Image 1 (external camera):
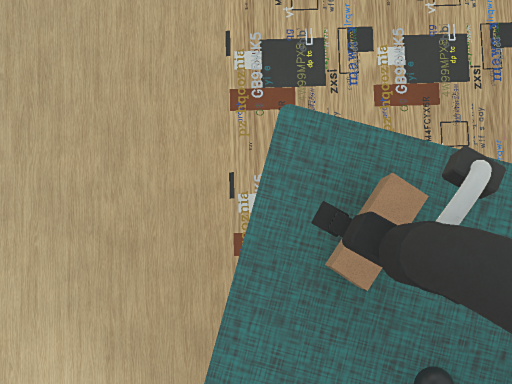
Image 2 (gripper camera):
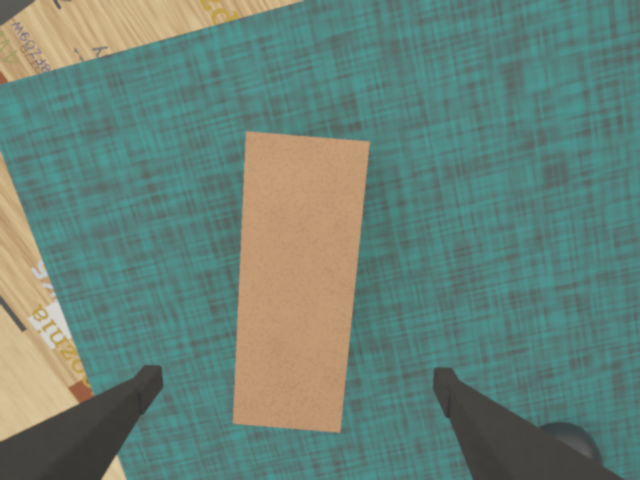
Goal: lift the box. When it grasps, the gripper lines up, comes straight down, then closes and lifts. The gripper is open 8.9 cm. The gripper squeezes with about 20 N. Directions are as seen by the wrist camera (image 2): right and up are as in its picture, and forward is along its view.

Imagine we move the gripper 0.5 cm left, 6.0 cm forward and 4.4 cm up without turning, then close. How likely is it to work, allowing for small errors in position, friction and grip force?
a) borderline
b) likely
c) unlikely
b

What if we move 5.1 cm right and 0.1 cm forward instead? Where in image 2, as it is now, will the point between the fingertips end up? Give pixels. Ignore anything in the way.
(451, 375)

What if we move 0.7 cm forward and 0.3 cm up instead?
(298, 363)

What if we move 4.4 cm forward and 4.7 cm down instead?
(302, 451)

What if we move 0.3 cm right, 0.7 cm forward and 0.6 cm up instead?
(308, 353)

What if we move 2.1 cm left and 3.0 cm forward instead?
(248, 352)

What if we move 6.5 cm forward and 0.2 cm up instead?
(304, 328)

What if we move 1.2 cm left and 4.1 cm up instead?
(259, 253)
